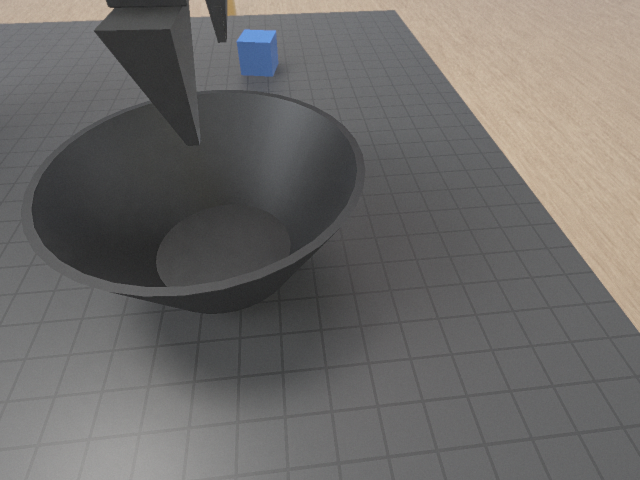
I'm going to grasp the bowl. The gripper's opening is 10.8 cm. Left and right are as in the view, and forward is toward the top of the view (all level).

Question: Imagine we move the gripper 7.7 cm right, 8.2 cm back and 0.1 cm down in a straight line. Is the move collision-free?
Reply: Yes
